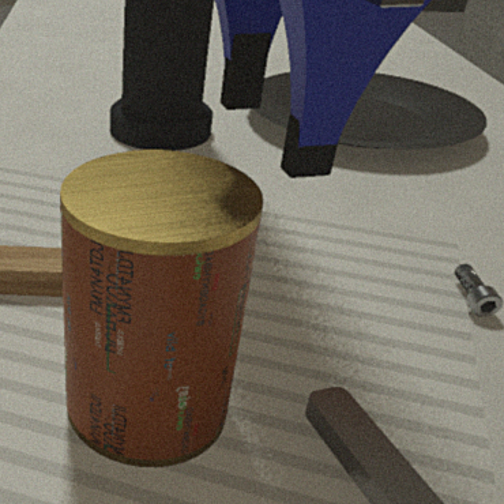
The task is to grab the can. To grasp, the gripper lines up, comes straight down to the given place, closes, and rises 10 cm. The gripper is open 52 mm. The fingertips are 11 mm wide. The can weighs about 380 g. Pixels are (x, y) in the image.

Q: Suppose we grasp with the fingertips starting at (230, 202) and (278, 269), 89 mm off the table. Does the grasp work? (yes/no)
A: no
